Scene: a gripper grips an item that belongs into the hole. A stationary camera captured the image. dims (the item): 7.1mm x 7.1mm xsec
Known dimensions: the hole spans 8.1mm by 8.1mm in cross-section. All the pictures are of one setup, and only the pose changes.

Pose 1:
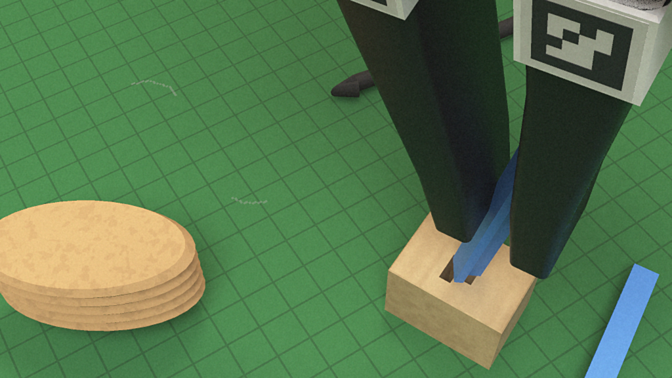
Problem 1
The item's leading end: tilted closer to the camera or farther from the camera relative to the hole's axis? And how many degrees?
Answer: 2° farther
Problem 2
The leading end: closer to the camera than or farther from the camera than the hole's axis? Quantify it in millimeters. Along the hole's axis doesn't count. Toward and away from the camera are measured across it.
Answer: 0.7 mm farther
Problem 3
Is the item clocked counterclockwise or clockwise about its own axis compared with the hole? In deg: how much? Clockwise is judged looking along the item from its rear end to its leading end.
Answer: 32° counterclockwise
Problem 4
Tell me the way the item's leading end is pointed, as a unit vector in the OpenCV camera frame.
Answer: [-0.13, 0.50, 0.85]

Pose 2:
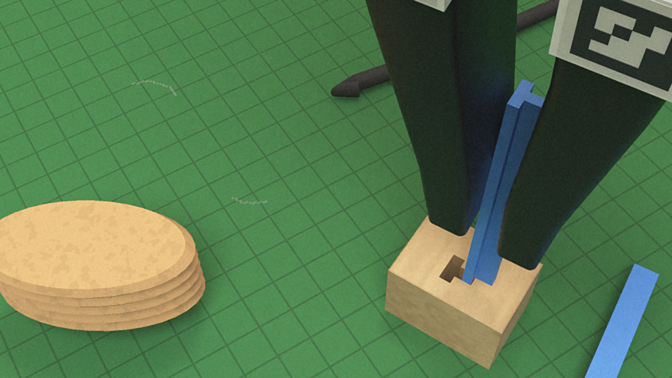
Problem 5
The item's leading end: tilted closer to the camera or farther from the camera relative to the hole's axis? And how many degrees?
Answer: 0°
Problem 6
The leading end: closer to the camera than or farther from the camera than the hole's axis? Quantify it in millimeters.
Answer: 3.3 mm closer
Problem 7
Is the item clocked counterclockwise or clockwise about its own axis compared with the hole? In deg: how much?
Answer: 2° counterclockwise
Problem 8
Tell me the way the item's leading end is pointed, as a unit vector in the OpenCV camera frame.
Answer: [0.00, 0.57, 0.82]

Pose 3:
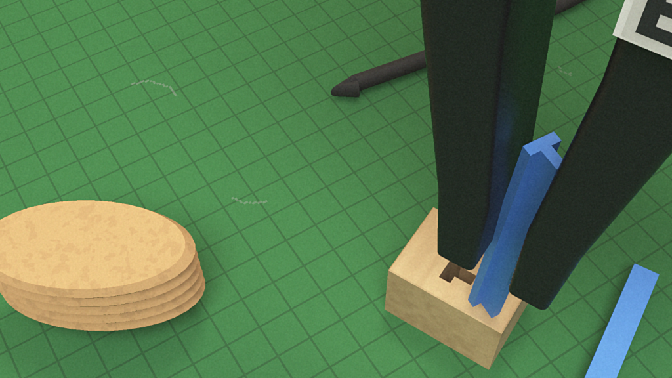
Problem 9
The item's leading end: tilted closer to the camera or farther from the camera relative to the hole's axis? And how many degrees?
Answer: 2° farther
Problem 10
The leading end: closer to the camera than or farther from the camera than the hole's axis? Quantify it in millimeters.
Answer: 7.7 mm closer
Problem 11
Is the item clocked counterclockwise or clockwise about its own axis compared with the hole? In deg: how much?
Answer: 27° clockwise
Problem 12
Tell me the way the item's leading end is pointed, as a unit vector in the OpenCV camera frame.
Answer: [-0.02, 0.53, 0.84]
